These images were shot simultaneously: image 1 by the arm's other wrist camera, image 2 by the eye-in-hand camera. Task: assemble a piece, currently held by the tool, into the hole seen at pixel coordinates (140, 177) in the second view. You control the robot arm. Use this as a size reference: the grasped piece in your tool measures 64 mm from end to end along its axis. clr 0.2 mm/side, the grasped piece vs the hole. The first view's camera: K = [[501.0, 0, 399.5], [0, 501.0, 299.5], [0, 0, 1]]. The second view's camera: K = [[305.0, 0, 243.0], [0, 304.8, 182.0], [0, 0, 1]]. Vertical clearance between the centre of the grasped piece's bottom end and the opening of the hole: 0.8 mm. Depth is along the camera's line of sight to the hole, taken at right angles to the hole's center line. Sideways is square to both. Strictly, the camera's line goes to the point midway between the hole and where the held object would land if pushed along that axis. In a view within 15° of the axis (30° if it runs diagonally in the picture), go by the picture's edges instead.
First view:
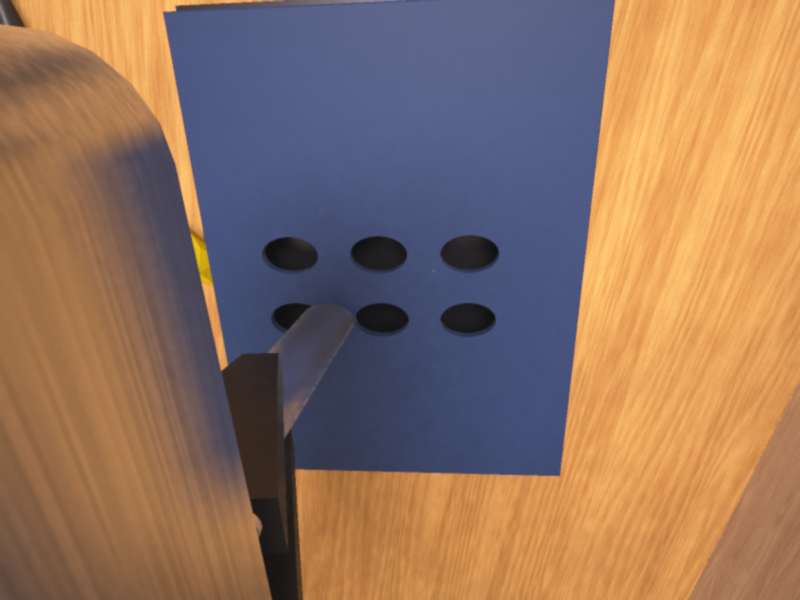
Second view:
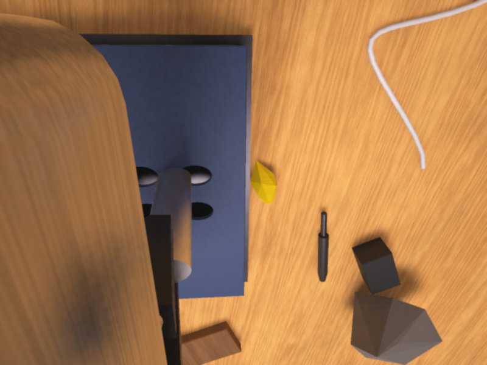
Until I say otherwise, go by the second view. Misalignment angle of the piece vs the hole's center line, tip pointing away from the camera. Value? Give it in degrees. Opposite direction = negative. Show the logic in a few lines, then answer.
Tip at (174, 177)
30 mm back along its center line: (171, 211)
If it were straight, that would be at (165, 209)
The difference has a component of 0.5 px further from the camera
At about 2.03 px/mm, that's 0.5 / 2.03 = 0.2 mm
Its back end leans asin(0.2 / 30) = 0° that way
So: 0

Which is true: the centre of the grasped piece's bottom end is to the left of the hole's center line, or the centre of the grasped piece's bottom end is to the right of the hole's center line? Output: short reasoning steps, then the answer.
Tip at (174, 177), hole at (140, 177)
Gap along the axis ≈ 0.8 mm
Pushed straight in, it lands at (174, 176)
Its miss has a component of 31.4 px to the right
Scale that way ≈ 2.05 px/mm
Offset = 31.4 / 2.05 = 15.3 mm
So: Right

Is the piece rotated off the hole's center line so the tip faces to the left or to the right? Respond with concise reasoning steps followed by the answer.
Tip at (174, 177)
30 mm back along its center line: (171, 211)
If it were straight, that would be at (165, 209)
The difference has a component of 6.5 px to the right
At about 2.43 px/mm, that's 6.5 / 2.43 = 2.7 mm
Its back end leans asin(2.7 / 30) = 5° that way, so its tip points to the left
So: Left
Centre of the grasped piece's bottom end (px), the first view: (328, 319)
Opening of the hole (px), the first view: (381, 320)
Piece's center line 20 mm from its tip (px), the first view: (308, 346)
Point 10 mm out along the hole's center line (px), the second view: (136, 186)
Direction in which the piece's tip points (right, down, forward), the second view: [-0.15, -0.49, 0.86]
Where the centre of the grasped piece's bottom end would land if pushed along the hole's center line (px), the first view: (328, 318)

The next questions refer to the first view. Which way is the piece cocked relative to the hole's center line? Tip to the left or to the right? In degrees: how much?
5° right
